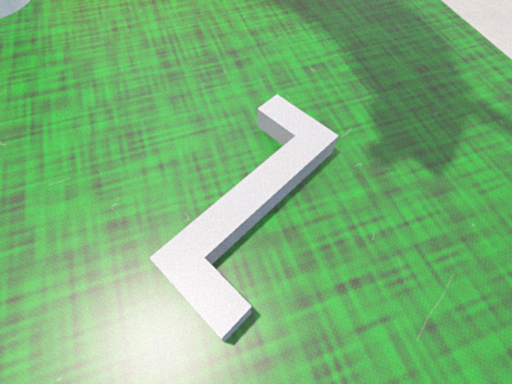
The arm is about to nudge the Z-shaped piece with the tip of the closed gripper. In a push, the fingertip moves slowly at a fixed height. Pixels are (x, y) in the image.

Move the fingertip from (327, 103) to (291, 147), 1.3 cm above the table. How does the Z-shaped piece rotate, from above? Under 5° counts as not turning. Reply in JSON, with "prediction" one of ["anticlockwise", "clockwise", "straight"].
{"prediction": "straight"}
